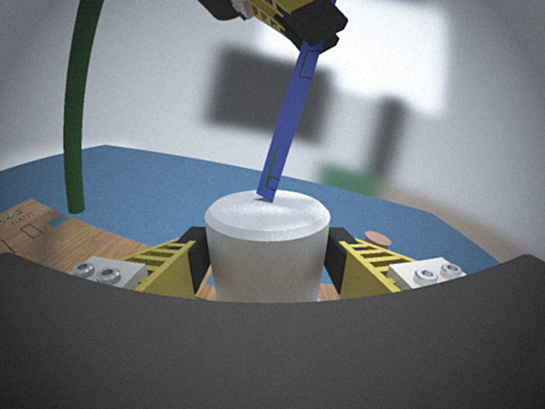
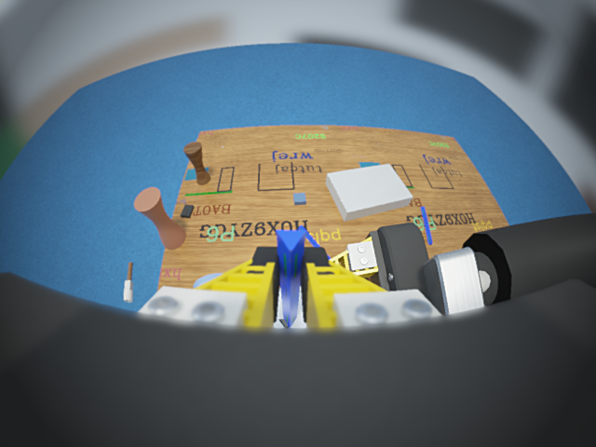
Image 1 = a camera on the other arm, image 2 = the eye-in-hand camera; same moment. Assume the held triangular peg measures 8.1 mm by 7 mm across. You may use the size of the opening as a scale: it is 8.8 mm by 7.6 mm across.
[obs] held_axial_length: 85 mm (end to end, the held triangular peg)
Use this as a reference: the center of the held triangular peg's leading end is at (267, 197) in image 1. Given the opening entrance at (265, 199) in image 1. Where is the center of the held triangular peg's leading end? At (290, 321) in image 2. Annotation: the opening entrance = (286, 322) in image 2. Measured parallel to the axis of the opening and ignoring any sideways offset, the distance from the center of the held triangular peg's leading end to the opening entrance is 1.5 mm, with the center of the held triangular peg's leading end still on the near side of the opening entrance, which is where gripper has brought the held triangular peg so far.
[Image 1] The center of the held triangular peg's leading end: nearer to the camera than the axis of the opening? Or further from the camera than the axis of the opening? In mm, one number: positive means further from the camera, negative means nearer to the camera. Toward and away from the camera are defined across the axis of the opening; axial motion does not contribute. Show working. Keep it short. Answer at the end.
Tip at (267, 197), opening at (265, 199)
Gap along the axis ≈ 1.5 mm
Pushed straight in, it lands at (267, 201)
Its miss has a component of 1.9 px nearer to the camera
Scale that way ≈ 0.84 px/mm
Offset = 1.9 / 0.84 = 2.3 mm
Final answer: -2.3
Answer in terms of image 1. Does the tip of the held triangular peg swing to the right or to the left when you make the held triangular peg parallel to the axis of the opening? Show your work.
Tip at (267, 197)
50 mm back along its center line: (308, 66)
If it were straight, that would be at (269, 60)
The difference has a component of 39.3 px to the right
At about 2.88 px/mm, that's 39.3 / 2.88 = 13.6 mm
Its back end leans asin(13.6 / 50) = 16° that way, so its tip points to the left
Final answer: right
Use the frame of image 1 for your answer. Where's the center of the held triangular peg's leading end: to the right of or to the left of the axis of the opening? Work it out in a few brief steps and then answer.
Tip at (267, 197), opening at (265, 199)
Gap along the axis ≈ 1.5 mm
Pushed straight in, it lands at (267, 201)
Its miss has a component of 2.1 px to the right
Scale that way ≈ 2.64 px/mm
Offset = 2.1 / 2.64 = 0.8 mm
Final answer: right
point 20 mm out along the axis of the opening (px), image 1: (266, 146)
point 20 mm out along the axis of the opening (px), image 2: (286, 323)
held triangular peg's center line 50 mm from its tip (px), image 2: (290, 288)
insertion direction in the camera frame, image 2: [-0.06, 0.39, 0.92]
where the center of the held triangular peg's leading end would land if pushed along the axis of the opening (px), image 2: (289, 321)
